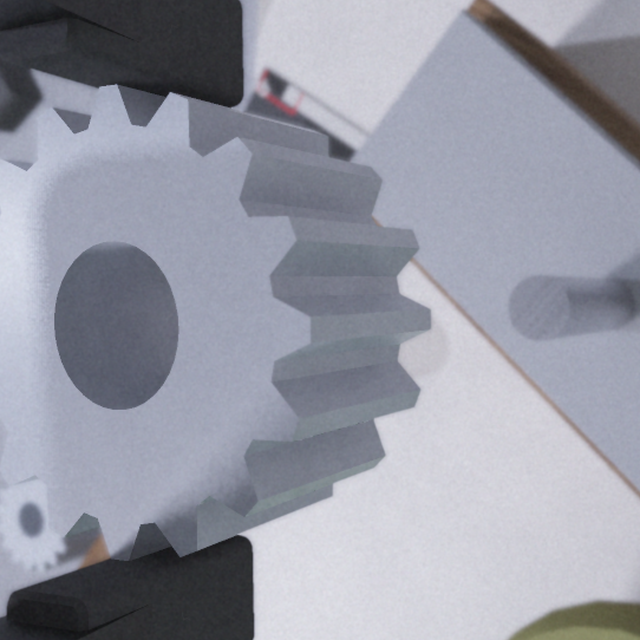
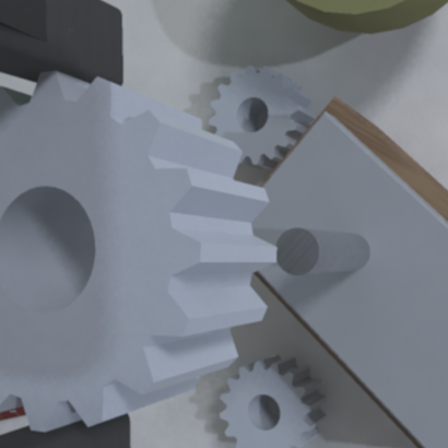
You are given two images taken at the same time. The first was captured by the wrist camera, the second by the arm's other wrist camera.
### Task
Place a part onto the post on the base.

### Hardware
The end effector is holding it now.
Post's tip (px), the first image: (538, 308)
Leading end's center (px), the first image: (262, 316)
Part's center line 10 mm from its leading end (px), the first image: (196, 320)
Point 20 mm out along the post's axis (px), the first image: (494, 310)
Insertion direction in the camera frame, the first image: [0.38, -0.02, 0.92]
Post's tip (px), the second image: (296, 251)
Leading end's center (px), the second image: (144, 252)
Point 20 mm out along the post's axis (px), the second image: (263, 251)
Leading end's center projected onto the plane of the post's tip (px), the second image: (315, 252)
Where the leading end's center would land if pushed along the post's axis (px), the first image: (512, 306)
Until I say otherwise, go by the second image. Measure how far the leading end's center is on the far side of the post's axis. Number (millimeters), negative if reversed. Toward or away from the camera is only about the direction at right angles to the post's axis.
-5.2
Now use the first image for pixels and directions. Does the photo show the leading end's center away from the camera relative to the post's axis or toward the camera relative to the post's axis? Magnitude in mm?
5.2 mm away
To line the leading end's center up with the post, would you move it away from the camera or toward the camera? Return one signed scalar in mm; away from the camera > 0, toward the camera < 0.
-5.2
